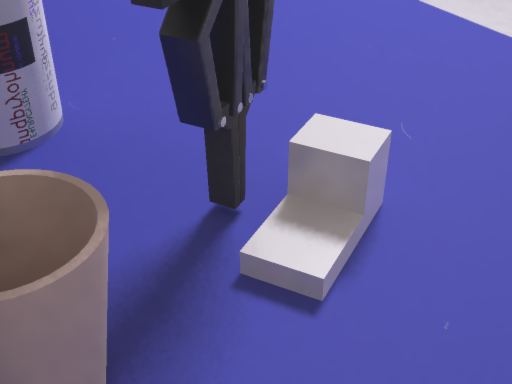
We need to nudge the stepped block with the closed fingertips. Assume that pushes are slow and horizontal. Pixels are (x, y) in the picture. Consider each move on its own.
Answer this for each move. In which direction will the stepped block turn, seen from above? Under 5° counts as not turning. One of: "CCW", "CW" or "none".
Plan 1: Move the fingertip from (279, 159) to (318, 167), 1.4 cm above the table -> CW
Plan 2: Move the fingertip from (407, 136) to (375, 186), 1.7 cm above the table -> CW
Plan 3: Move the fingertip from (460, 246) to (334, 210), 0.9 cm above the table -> none
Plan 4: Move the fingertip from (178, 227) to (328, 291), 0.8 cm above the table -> CCW
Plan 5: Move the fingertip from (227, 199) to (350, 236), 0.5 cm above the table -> CCW
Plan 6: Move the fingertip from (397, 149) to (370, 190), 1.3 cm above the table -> CW
